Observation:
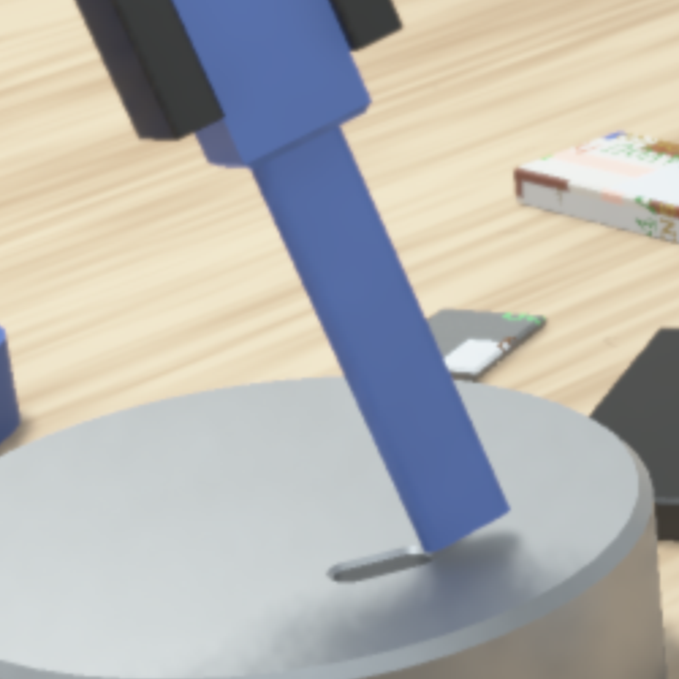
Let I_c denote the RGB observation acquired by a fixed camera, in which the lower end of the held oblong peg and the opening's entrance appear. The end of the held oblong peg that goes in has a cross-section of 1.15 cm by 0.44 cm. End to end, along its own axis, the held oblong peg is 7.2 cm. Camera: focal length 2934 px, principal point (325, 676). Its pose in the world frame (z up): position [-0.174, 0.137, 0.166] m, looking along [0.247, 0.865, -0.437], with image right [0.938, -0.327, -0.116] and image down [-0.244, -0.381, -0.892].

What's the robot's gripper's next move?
Swing the held oblong peg's top 17° right and 8° to the near side, pivoting on its tip. Shift the held oblong peg 0.0104 m left and 0.0032 m to the near side. Then push it straight in.
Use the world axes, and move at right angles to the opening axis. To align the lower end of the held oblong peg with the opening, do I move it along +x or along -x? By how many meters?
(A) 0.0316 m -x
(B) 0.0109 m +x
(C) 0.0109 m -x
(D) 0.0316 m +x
C
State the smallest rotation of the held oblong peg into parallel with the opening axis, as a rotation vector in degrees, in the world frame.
[12, 14, 0]
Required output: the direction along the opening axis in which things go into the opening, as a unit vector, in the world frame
[0.00, 0.00, -1.00]
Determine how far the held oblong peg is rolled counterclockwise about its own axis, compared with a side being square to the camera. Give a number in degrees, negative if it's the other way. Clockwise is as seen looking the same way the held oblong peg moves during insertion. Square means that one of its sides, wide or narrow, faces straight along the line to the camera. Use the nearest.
+14
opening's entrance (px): (381, 564)
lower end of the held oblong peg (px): (467, 529)
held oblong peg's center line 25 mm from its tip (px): (380, 338)
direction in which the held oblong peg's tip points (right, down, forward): [0.41, 0.87, 0.29]
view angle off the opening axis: 66°
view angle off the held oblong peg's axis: 75°
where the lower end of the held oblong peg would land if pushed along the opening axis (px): (468, 543)
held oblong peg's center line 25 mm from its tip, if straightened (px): (446, 328)
